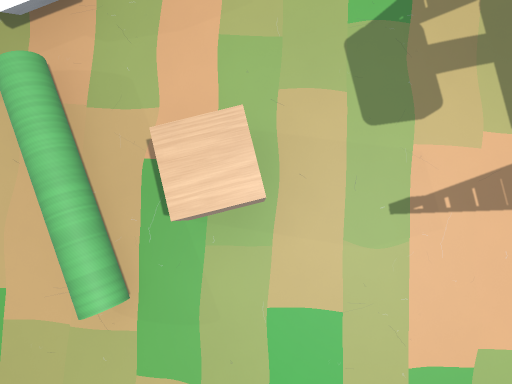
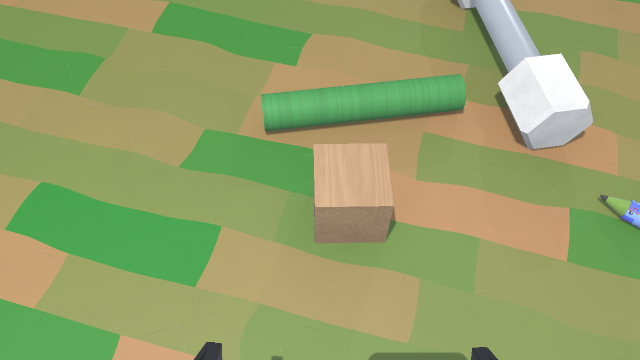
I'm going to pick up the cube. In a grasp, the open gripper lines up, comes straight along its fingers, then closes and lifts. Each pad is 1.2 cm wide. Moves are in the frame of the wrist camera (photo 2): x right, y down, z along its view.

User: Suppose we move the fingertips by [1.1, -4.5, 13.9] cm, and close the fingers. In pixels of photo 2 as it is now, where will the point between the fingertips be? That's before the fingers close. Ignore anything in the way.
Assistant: [352, 209]

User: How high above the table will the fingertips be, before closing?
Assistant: 1.7 cm

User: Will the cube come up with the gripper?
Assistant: Yes.

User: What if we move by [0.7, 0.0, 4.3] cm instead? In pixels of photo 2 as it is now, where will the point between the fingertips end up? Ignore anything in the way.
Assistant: [358, 326]
